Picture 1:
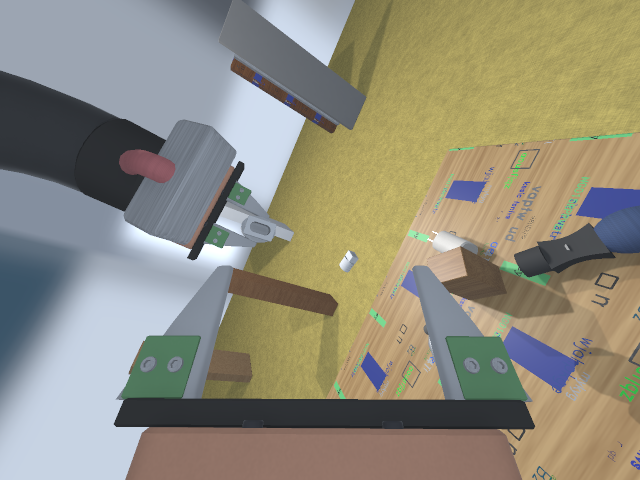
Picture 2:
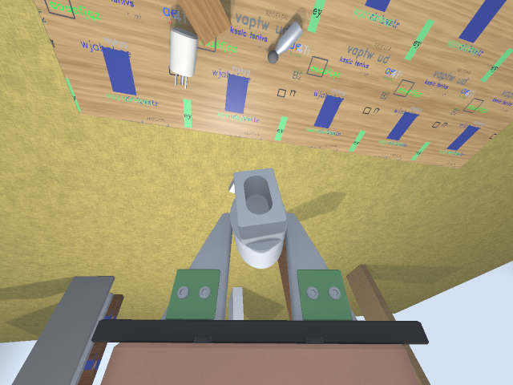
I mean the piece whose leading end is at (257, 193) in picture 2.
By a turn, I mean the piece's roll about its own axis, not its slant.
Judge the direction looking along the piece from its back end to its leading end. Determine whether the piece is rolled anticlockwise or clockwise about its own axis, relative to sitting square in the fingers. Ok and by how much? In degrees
clockwise, 8 degrees
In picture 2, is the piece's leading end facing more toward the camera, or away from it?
toward
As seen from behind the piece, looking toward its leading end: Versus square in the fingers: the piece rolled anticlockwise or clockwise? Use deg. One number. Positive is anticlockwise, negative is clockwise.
-8
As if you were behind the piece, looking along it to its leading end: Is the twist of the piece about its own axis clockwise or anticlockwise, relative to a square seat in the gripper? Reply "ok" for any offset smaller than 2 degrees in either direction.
clockwise
